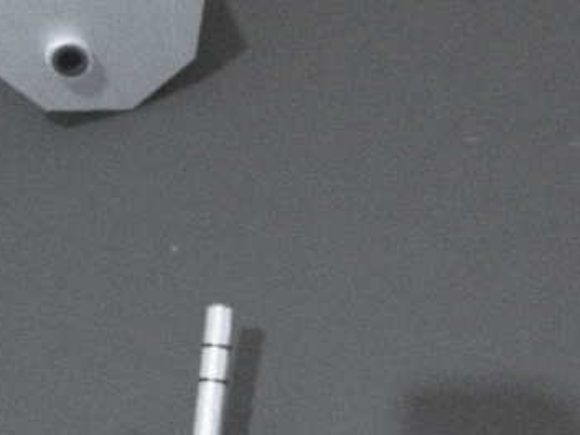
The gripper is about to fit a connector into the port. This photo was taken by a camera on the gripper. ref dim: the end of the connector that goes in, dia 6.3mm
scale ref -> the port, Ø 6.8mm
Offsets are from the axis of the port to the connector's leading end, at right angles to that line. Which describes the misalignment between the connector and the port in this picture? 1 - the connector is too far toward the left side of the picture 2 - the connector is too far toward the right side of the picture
2
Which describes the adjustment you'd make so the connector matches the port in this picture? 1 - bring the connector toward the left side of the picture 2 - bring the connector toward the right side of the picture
1
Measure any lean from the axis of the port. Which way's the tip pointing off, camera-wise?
Toward the camera.
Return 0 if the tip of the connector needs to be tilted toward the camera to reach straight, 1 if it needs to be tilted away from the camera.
1
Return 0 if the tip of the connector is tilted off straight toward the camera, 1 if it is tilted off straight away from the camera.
0
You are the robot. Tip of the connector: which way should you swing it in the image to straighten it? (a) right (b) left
b
